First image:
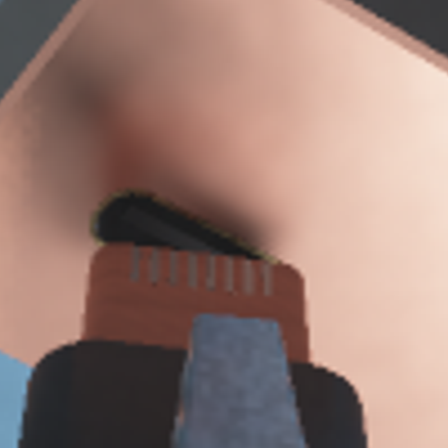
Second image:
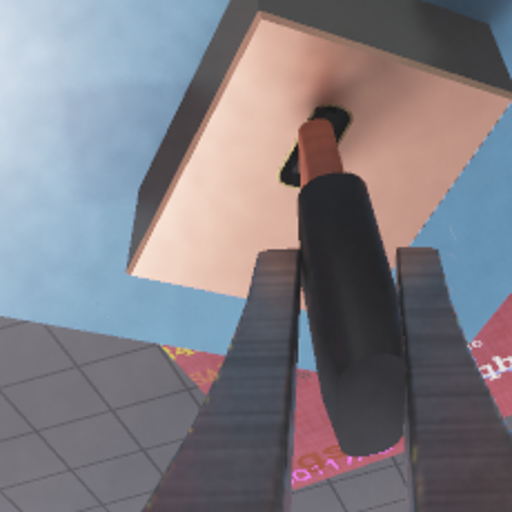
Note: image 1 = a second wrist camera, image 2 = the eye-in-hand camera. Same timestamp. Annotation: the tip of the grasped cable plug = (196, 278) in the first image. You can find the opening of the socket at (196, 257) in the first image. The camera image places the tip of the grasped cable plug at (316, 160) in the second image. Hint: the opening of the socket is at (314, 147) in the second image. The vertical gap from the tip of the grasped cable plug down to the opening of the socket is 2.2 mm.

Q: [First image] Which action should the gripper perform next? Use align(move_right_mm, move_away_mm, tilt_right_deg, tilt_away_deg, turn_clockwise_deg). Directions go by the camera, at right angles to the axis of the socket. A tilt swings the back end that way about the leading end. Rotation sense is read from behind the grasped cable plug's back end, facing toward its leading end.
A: align(0.0, 0.1, 0, 6, 26)
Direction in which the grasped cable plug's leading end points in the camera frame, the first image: [-0.04, -0.35, 0.94]
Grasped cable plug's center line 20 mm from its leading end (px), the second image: (345, 289)
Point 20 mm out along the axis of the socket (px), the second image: (324, 277)
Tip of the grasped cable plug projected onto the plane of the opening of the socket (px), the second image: (315, 147)
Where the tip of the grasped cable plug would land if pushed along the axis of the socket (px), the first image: (197, 255)
